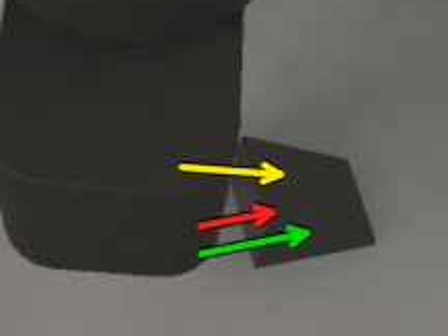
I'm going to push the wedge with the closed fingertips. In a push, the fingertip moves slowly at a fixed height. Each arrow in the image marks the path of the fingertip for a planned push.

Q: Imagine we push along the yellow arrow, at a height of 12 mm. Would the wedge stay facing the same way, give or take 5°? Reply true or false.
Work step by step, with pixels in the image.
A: The push goes from (181, 167) to (279, 174).
In the image, it goes mostly right.
The center of mass is at (290, 202).
The push's line passes above the center of mass.
Pushing right, above the center of mass, turns it clockwise.
Answer: false
